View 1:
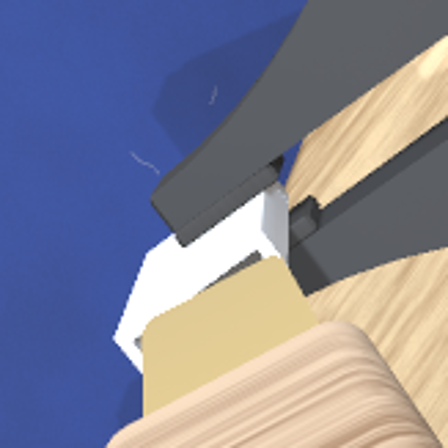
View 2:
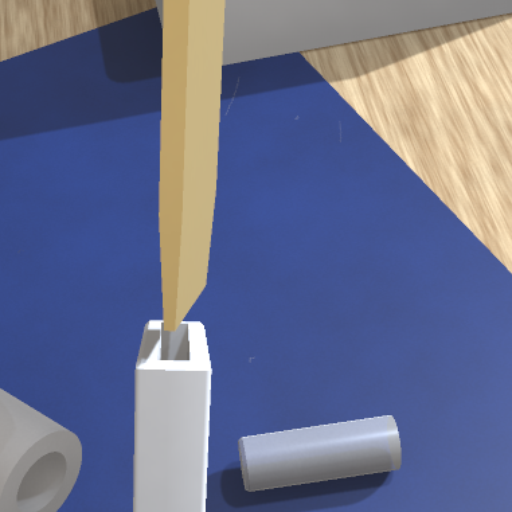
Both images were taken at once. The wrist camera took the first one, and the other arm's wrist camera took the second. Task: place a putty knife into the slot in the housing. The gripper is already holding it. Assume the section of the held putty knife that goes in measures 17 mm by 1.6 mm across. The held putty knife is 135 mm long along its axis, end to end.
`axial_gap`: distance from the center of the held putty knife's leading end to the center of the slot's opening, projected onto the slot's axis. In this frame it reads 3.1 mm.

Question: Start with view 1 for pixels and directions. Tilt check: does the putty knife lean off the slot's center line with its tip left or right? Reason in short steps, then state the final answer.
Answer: Tip at [212, 289]
50 mm back along its center line: [236, 381]
If it were straight, that would be at [187, 419]
The difference has a component of 50.1 px right
At about 11.85 px/mm, that's 50.1 / 11.85 = 4.2 mm
Its tail end leans asin(4.2 / 50) = 5° that way, so its tip points left
Final answer: left

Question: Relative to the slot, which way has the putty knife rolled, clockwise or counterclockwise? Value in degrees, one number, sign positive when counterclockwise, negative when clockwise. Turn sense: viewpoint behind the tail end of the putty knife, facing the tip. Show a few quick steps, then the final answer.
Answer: Across its tip, its midline runs from [151, 322] to [273, 257]
Matched to the slot, that would run from [157, 331] to [267, 247]
So it's rolled about 10° clockwise
Final answer: -10

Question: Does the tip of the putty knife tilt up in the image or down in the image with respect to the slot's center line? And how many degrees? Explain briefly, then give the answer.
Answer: Tip at [212, 289]
50 mm back along its center line: [236, 381]
If it were straight, that would be at [187, 419]
The difference has a component of 36.3 px up in the image
At about 11.38 px/mm, that's 36.3 / 11.38 = 3.2 mm
Its tail end leans asin(3.2 / 50) = 4° that way, so its tip points down in the image
Final answer: 4 degrees down

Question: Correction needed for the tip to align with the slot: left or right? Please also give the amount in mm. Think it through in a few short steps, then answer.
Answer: Tip at [212, 289], slot at [200, 303]
Gap along the axis ≈ 3.1 mm
Pushed straight in, it lands at [213, 283]
Its miss has a component of 13.6 px right
Scale that way ≈ 8.89 px/mm
Offset = 13.6 / 8.89 = 1.5 mm
Final answer: 1.5 mm left

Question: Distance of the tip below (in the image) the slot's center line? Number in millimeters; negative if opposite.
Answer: -2.3

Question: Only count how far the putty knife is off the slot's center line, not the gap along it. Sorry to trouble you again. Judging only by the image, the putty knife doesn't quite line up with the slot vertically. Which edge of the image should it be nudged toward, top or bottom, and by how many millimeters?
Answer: Bottom, 2.3 mm
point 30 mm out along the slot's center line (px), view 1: [185, 373]
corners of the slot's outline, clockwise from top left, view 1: [131, 341], [257, 248], [270, 265], [144, 357]
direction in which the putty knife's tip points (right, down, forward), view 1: [-0.12, -0.17, 0.98]
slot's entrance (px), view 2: [174, 339]
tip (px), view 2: [186, 305]
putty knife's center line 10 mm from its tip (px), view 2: [191, 171]
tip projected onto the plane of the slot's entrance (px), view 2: [185, 345]
